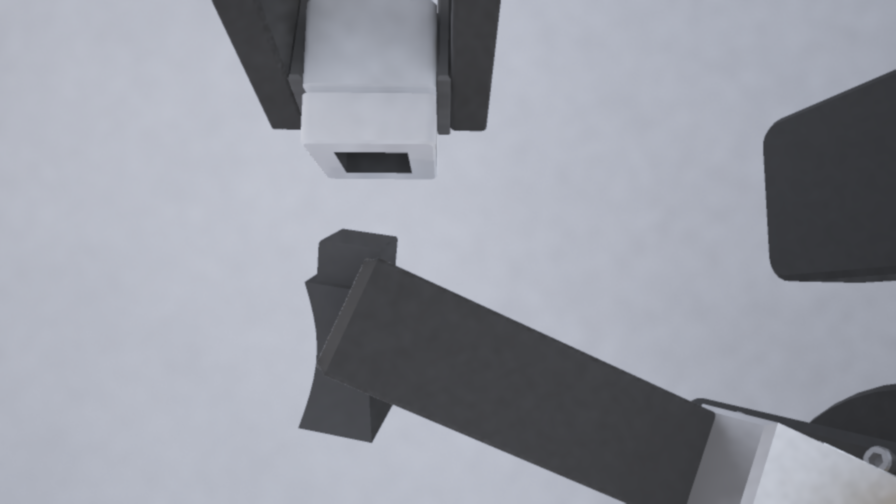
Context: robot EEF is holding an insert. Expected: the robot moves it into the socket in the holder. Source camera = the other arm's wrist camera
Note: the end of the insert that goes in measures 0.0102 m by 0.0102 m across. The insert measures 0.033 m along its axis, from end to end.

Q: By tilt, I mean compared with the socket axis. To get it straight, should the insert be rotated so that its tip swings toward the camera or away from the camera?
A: Away from the camera

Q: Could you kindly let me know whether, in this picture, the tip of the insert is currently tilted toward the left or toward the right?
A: The tip is tilted toward the right.

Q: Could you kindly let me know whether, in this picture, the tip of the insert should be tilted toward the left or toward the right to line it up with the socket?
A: The tip should be tilted toward the left.

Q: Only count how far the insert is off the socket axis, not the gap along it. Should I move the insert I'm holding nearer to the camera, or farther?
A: I should move it nearer.

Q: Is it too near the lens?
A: No

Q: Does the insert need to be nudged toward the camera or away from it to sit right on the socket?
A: Toward it

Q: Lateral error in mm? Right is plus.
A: -2 mm

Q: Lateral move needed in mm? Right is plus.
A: 2 mm

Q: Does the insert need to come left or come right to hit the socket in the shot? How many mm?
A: Right, 2 mm
